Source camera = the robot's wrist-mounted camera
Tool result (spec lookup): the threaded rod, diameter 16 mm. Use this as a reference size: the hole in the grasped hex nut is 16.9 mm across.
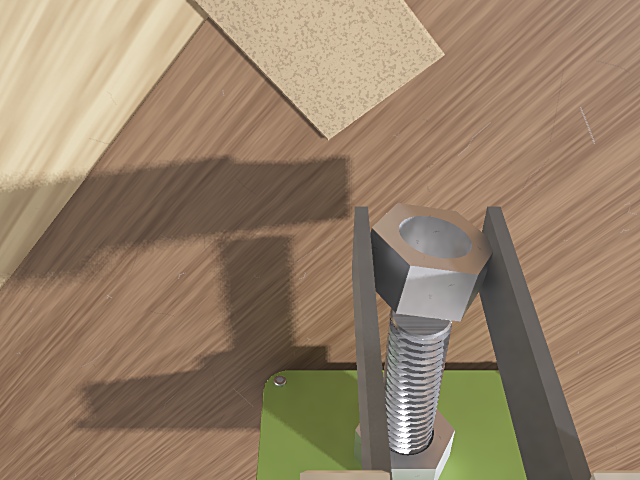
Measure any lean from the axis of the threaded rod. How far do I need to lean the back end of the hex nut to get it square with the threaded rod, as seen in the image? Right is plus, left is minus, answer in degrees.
-8°
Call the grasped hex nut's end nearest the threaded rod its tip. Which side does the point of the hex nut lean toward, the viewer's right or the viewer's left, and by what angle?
The viewer's left, 8°
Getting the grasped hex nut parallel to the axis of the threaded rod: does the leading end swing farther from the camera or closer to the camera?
farther
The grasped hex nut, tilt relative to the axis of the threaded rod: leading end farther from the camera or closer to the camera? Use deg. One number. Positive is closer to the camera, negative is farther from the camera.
7
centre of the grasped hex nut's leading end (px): (420, 283)
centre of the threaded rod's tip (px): (421, 313)
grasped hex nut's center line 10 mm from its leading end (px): (431, 249)
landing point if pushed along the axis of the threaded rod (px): (416, 313)
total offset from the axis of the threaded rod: 1 mm
